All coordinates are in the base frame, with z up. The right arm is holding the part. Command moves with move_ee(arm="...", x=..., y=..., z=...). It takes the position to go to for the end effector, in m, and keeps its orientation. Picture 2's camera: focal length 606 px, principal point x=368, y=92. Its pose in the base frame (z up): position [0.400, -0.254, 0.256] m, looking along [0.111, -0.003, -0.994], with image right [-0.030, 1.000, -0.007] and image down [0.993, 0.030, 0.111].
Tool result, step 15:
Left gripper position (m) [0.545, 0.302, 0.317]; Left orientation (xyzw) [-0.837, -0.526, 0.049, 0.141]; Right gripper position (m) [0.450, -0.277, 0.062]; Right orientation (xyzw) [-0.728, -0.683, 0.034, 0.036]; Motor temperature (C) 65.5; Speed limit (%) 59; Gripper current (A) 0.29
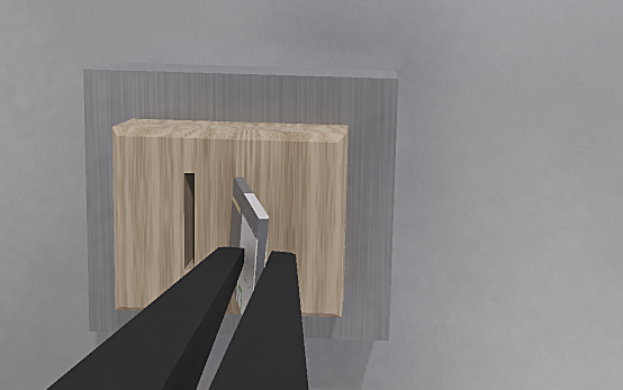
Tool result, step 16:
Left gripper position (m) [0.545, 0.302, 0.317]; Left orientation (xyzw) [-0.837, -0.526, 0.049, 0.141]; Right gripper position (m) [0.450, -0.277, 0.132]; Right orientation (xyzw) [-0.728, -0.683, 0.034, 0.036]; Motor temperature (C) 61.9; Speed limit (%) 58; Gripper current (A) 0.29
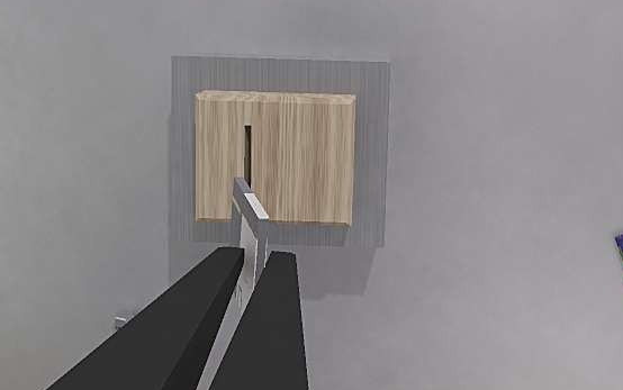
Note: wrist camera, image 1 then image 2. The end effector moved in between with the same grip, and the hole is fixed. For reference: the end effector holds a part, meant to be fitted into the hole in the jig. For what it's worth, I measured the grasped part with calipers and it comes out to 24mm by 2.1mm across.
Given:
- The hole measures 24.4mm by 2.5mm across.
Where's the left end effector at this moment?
[0.545, 0.302, 0.317]

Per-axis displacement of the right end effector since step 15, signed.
[0.000, 0.000, 0.070]

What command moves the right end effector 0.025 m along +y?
move_ee(arm="right", x=0.450, y=-0.252, z=0.132)
